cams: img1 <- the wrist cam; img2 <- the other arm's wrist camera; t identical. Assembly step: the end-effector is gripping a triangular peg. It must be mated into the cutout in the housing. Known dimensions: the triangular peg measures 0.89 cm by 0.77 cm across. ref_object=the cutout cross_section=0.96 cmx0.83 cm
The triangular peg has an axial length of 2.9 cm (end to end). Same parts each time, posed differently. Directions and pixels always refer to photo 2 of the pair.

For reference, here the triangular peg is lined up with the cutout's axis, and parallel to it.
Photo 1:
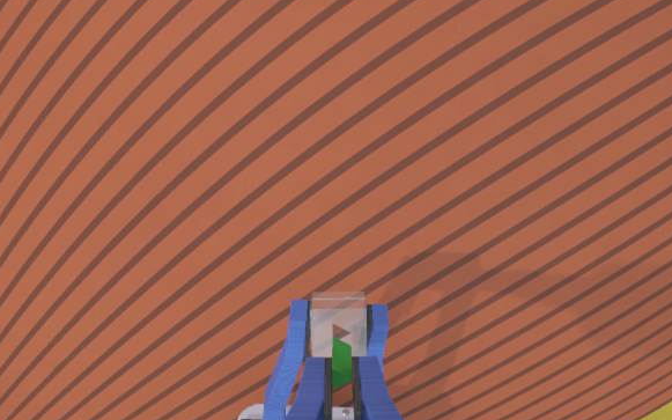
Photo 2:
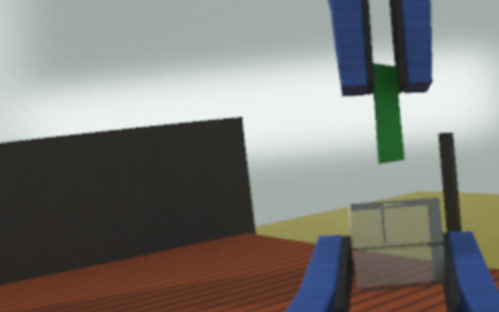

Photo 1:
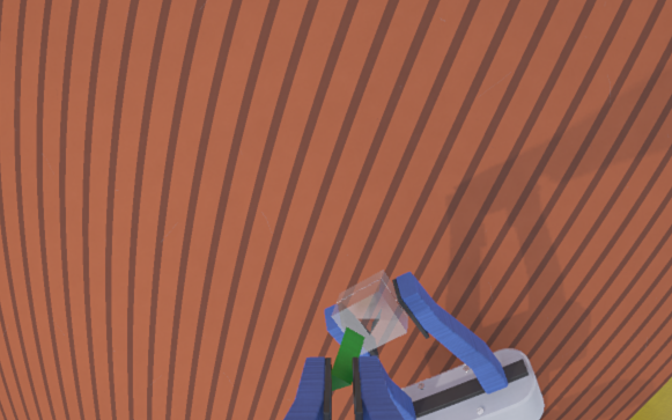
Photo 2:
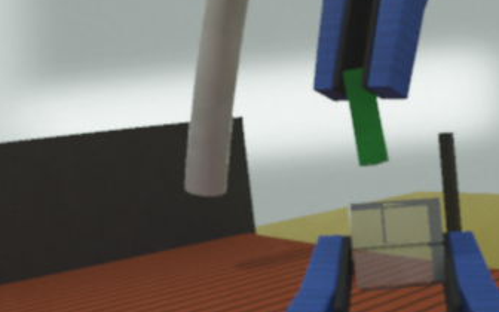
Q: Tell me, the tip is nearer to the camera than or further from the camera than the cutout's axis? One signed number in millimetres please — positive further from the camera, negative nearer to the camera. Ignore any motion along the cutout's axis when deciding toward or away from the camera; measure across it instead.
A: 4.0

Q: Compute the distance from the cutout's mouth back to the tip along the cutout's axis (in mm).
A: 12.9

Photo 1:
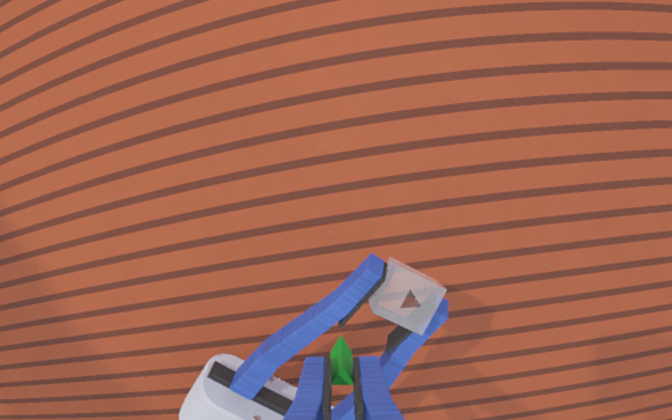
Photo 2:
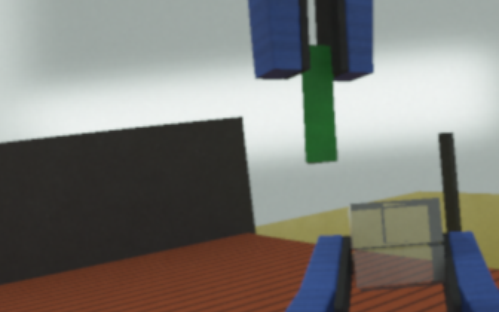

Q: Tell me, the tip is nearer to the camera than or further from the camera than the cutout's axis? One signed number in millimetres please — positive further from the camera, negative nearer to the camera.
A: -29.4

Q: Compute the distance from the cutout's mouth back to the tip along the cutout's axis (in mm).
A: 9.1

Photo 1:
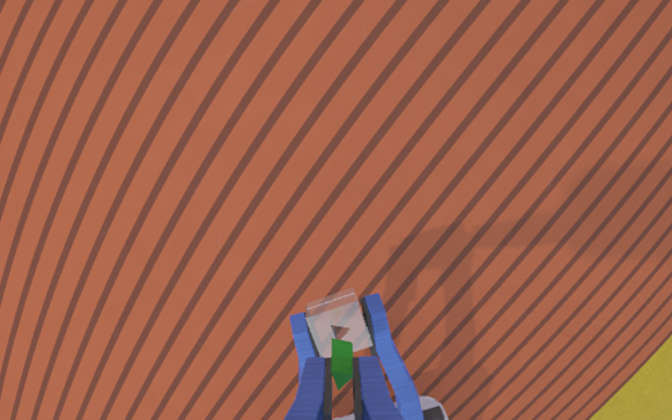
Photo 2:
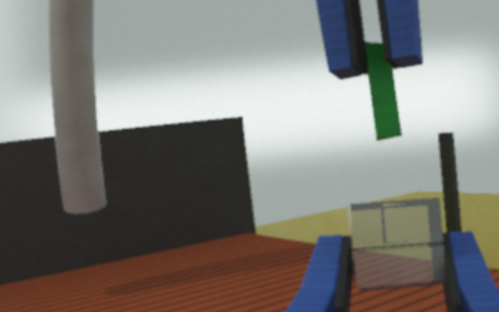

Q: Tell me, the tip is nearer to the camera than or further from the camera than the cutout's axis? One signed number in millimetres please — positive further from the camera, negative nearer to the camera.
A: 1.7

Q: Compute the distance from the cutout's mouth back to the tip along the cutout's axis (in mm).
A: 20.2

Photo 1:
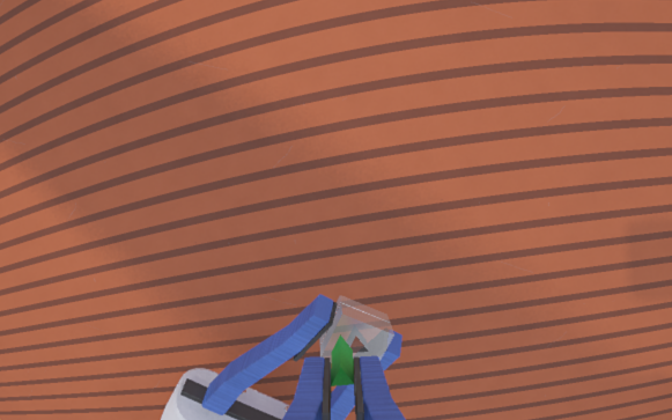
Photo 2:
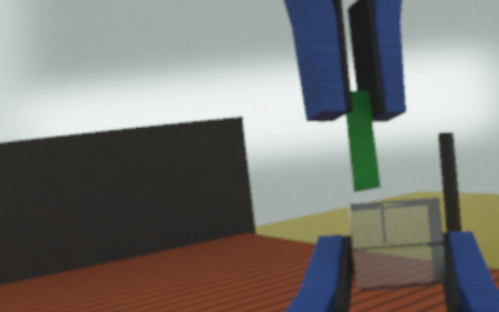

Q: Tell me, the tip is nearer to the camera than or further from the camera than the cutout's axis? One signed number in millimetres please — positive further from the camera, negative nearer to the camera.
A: -0.4

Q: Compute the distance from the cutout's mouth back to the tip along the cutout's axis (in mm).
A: 5.0
